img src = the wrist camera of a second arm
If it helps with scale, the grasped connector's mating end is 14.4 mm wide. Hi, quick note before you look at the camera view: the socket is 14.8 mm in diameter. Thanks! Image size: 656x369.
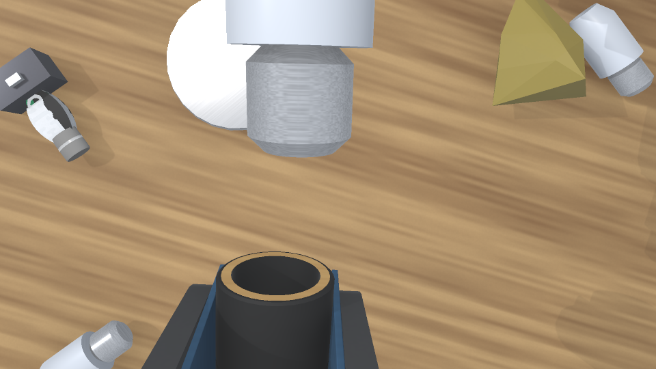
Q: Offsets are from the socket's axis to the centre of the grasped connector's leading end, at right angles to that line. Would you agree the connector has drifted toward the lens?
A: Yes
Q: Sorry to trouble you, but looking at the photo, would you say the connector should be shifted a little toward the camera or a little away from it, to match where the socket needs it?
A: away
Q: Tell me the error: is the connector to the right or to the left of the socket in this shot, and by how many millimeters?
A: To the right, 2.7 millimeters
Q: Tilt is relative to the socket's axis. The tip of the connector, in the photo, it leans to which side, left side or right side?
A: right
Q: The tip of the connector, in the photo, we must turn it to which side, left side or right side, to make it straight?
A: left
